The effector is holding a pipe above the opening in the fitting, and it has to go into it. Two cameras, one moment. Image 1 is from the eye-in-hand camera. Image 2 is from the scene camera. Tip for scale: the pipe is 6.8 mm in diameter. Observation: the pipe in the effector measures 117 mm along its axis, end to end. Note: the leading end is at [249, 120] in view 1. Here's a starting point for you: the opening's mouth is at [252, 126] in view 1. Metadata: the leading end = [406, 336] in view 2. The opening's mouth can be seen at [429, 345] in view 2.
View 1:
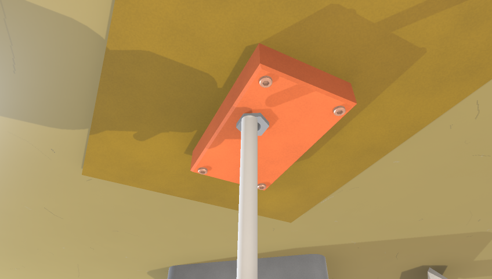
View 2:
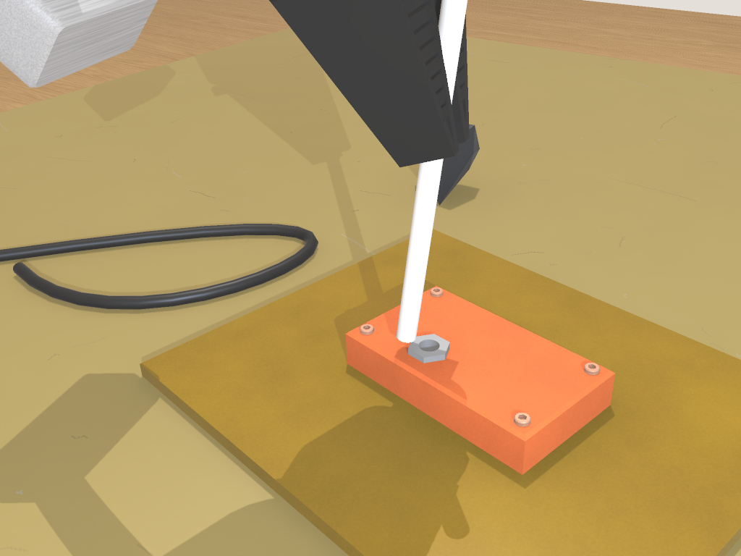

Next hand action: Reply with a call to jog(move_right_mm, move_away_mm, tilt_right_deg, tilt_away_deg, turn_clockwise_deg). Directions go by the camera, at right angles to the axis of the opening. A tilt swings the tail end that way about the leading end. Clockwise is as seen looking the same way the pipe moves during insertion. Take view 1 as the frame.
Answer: jog(1.3, 7.8, 1, -8, 0)
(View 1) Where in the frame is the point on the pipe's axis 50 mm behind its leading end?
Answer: [247, 239]
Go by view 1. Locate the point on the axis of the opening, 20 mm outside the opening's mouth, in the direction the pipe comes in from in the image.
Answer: [253, 163]
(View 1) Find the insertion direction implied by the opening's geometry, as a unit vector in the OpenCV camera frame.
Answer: [0.00, -0.77, 0.63]
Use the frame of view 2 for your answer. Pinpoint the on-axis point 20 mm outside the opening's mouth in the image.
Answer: [429, 295]
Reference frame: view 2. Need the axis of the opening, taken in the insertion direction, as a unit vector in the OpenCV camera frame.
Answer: [0.03, 0.87, 0.50]
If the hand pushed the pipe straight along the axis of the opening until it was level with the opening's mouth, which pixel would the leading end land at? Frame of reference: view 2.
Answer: [406, 343]
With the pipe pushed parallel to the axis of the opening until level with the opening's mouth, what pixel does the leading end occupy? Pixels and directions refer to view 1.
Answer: [249, 114]
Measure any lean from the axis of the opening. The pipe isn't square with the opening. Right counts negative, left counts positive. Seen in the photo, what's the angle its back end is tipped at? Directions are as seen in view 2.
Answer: -7°
